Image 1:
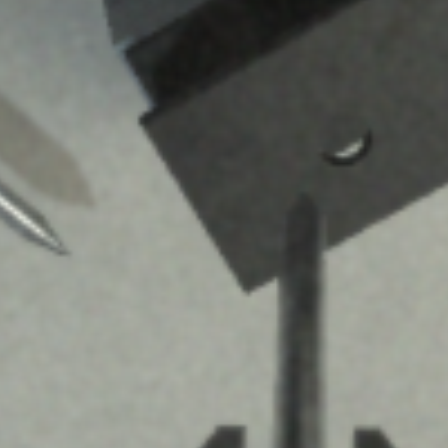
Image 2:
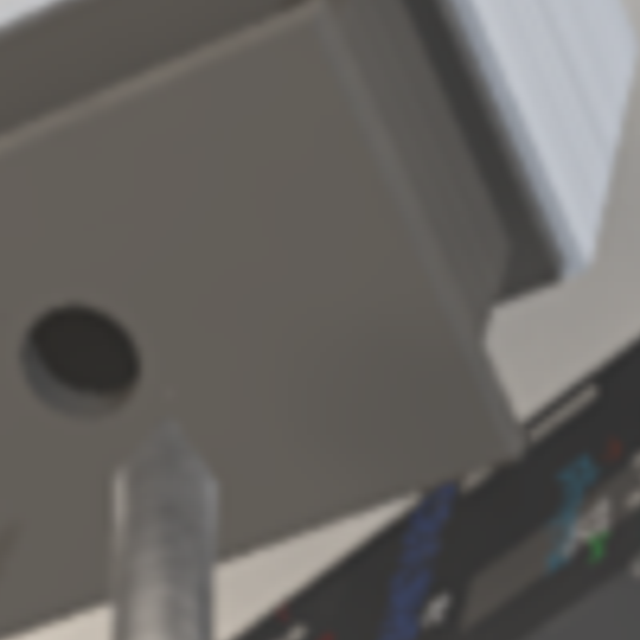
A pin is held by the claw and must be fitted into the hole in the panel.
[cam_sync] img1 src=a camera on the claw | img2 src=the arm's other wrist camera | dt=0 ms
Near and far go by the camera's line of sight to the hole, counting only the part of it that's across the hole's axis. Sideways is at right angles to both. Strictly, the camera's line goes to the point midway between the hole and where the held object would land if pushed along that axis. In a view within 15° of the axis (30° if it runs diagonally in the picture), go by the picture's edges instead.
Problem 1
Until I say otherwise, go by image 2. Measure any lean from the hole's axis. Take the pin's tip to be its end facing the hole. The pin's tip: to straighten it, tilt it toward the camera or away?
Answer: Toward, by 5°.
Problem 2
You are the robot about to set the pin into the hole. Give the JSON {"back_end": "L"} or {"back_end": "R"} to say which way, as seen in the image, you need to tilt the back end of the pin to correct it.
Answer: {"back_end": "L"}
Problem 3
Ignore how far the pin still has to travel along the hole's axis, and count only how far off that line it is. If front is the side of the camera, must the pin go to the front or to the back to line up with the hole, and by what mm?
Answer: To the back, 4.6 mm.
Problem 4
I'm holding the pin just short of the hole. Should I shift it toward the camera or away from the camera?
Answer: I should shift it away from the camera.
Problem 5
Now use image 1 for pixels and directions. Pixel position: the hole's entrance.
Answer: [344, 140]
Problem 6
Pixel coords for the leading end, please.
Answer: [304, 194]
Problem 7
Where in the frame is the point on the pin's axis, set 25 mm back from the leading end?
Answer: [302, 297]
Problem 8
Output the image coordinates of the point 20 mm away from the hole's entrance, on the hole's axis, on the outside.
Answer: [378, 208]
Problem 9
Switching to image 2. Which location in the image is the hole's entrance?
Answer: [80, 362]
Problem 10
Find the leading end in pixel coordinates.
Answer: [166, 423]
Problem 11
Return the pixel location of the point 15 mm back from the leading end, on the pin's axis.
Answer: [163, 556]
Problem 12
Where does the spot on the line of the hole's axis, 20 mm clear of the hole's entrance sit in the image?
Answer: [1, 529]
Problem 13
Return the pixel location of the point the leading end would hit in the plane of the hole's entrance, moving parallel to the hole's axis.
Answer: [201, 339]
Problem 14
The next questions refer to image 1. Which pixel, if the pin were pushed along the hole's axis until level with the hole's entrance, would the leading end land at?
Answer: [289, 159]
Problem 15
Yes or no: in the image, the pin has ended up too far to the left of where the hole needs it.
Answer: Yes
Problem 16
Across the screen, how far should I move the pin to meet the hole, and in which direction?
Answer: 7.3 mm to the right
